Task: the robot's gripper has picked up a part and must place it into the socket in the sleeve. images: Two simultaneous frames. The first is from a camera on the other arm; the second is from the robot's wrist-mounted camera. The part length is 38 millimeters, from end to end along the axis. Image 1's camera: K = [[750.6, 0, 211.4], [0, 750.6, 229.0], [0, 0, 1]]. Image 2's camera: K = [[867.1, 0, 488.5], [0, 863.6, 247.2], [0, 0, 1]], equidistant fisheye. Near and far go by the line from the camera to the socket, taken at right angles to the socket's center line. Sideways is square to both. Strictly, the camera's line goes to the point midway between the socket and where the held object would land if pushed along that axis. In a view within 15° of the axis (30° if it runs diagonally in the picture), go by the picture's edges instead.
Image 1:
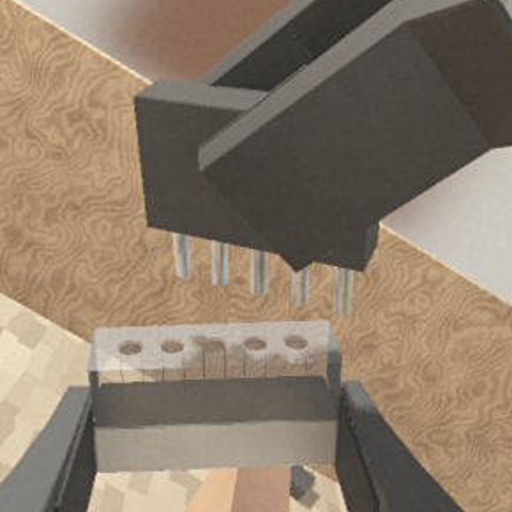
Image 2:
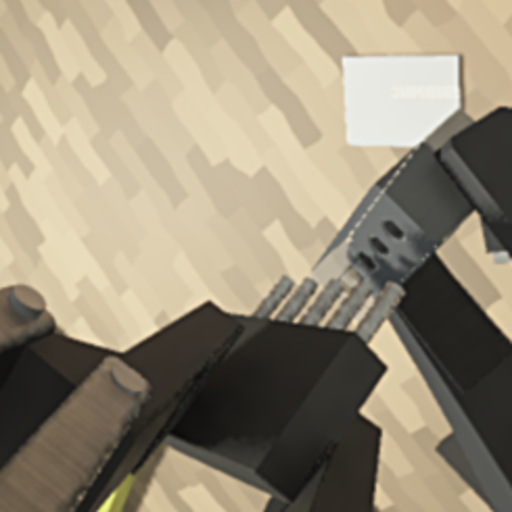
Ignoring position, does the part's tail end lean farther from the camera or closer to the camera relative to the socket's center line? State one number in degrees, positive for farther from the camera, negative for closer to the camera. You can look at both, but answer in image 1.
-8
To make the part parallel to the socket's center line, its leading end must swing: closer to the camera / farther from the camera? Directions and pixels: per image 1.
closer
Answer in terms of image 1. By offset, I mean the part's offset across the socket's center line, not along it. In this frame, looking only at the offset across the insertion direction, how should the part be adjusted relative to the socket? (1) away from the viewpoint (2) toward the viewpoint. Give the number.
2
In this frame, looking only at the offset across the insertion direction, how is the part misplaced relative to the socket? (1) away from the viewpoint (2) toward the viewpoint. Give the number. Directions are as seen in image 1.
1
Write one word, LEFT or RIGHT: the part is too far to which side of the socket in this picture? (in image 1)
RIGHT
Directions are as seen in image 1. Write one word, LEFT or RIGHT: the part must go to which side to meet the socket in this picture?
LEFT
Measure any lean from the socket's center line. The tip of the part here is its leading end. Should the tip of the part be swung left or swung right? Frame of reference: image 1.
It should be swung left.
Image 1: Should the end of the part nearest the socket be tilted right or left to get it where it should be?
left
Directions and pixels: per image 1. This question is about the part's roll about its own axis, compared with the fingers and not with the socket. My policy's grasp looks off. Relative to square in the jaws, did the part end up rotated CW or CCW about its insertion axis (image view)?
CW
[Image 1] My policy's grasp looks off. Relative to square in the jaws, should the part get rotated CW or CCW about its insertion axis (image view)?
CCW
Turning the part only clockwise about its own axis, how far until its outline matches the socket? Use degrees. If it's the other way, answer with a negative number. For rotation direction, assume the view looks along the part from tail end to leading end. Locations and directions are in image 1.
-28
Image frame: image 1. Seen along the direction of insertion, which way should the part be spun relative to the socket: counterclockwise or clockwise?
It should be spun counterclockwise.
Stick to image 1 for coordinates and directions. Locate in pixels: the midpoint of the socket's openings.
(214, 344)
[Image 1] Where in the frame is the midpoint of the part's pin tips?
(259, 290)
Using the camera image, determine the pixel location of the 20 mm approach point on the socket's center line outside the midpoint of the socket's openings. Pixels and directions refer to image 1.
(213, 250)
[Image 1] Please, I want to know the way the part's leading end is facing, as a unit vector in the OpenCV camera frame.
[0.05, 0.86, 0.52]
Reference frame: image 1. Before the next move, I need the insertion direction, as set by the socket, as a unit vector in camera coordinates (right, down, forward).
[0.01, 0.92, 0.39]
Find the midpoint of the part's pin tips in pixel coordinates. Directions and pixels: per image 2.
(337, 284)
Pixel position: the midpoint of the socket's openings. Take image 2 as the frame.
(365, 262)
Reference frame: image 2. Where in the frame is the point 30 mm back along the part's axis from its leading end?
(236, 421)
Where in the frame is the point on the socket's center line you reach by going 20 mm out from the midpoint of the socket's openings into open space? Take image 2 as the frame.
(294, 333)
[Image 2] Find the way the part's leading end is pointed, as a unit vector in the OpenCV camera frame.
[0.49, -0.73, 0.48]
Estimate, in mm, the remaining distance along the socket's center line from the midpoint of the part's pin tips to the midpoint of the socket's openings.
11.1 mm
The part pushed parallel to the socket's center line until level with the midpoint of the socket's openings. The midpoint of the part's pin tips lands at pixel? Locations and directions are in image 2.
(377, 244)
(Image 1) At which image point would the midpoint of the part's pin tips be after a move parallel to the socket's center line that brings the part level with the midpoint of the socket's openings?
(258, 341)
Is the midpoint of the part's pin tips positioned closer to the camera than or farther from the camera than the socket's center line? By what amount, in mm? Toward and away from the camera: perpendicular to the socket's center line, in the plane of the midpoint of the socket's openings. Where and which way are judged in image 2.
closer, 8.6 mm
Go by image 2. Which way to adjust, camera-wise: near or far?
Far.
